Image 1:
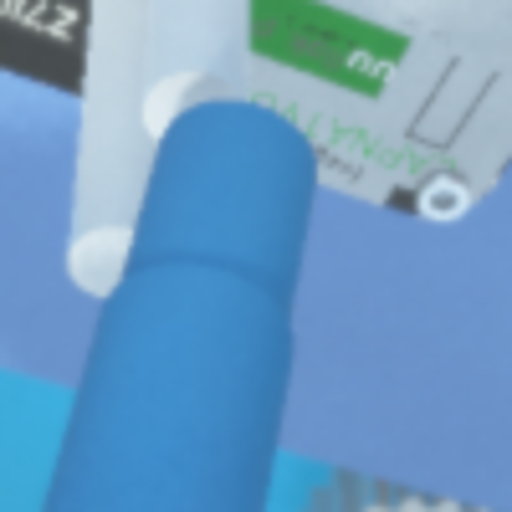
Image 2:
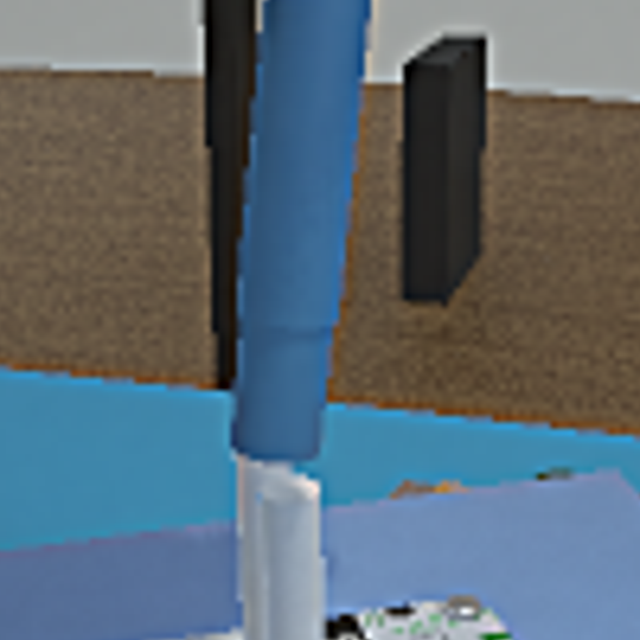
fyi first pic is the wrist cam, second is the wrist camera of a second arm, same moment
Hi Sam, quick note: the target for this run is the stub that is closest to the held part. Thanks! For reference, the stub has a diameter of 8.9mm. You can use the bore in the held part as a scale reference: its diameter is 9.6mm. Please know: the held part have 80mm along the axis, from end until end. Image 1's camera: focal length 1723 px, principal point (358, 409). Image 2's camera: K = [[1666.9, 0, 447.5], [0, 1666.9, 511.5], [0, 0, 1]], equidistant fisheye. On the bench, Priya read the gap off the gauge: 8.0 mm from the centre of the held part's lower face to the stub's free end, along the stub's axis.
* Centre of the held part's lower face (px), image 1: (238, 161)
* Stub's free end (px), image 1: (195, 114)
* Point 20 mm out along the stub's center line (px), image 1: (192, 275)
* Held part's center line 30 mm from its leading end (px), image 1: (172, 440)
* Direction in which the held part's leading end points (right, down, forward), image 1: [0.11, -0.74, 0.66]
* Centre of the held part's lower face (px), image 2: (275, 450)
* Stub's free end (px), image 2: (290, 489)
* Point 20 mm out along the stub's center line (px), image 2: (287, 363)
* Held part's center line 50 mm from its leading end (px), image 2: (307, 102)
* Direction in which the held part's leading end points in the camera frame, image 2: [-0.11, 0.94, 0.33]
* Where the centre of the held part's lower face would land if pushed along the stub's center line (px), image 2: (276, 499)
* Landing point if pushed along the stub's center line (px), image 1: (238, 101)
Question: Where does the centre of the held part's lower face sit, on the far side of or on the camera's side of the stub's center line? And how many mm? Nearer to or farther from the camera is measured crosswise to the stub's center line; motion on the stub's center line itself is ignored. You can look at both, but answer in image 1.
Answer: Camera's side, 1.5 mm
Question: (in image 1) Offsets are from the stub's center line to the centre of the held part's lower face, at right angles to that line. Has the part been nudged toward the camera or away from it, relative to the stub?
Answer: Toward it
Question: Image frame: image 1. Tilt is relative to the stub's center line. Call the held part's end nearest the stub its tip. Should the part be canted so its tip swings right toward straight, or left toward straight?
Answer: Left
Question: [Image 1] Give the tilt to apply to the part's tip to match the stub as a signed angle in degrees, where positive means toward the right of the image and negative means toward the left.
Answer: -9°
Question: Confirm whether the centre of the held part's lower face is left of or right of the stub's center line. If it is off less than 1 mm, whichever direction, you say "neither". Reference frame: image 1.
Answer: Right
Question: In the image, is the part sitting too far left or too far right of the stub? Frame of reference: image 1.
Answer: Right
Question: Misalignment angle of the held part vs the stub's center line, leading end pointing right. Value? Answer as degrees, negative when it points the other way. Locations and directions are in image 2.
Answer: -6
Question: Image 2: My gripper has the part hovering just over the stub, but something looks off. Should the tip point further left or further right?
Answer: Further right.
